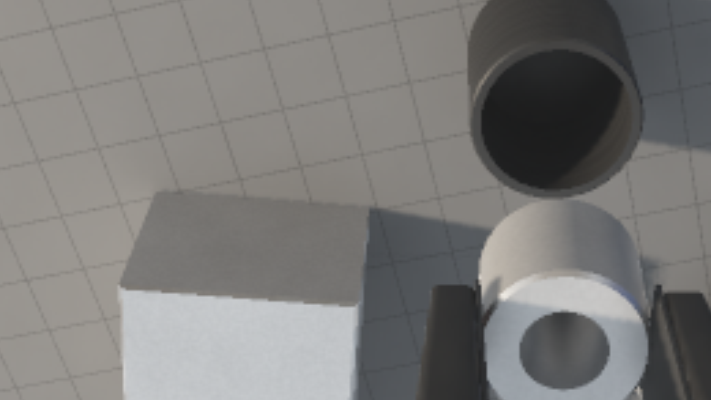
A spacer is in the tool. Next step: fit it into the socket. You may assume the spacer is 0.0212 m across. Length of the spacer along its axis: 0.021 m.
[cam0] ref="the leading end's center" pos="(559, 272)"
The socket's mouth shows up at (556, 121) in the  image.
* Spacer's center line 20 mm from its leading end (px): (564, 347)
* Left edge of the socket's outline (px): (481, 133)
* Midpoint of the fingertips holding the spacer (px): (562, 333)
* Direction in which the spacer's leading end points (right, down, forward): [0.05, -0.49, 0.87]
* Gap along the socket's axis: 34 mm
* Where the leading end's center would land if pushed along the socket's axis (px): (544, 160)

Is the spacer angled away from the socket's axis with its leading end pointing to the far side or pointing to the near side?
Far side

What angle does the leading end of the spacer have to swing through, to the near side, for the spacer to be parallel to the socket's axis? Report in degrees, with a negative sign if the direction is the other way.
4

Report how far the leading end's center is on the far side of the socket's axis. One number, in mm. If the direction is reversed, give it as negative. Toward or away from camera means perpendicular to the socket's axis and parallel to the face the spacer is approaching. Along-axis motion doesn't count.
6

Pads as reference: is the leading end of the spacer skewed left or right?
Right

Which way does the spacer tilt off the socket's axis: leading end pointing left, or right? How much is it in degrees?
Right, 2 deg

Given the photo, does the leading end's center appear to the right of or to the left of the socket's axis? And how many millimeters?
Left, 3 mm

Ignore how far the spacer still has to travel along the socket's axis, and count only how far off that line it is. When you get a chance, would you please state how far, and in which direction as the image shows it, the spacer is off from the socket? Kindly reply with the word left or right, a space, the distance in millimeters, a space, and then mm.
left 3 mm
